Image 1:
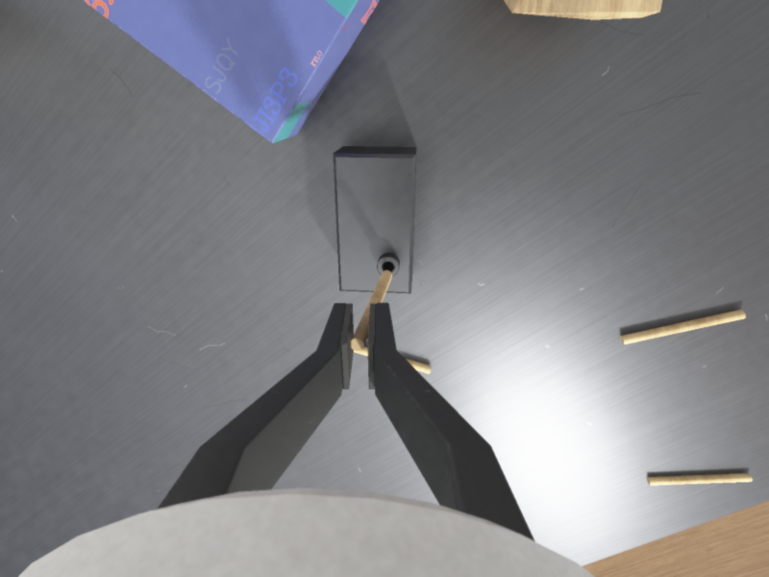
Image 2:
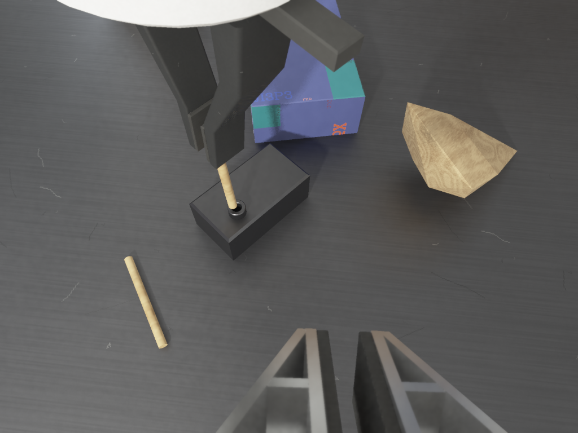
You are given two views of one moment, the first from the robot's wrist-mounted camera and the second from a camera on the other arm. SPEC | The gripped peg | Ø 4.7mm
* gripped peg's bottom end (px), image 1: (387, 275)
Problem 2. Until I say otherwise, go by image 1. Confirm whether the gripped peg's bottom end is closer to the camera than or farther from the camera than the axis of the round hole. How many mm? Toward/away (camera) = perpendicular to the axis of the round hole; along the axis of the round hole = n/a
farther, 2.1 mm
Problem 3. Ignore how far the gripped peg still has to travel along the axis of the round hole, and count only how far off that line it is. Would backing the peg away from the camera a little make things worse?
Yes
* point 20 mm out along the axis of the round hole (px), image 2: (232, 187)
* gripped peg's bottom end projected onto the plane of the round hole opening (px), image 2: (233, 209)
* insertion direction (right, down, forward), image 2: [-0.01, 0.49, 0.87]
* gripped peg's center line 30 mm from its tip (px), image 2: (223, 170)
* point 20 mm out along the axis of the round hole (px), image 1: (384, 286)
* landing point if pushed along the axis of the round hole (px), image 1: (387, 271)
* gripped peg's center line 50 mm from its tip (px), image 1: (362, 331)
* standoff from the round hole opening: 4.1 mm
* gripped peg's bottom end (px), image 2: (232, 205)
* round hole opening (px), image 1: (387, 267)
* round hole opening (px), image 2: (236, 207)
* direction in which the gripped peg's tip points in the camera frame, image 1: [0.17, -0.42, 0.89]
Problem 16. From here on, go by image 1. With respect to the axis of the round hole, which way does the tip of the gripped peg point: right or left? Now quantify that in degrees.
right, 5 deg
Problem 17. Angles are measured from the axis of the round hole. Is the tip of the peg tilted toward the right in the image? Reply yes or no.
yes
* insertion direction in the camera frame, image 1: [0.09, -0.43, 0.90]
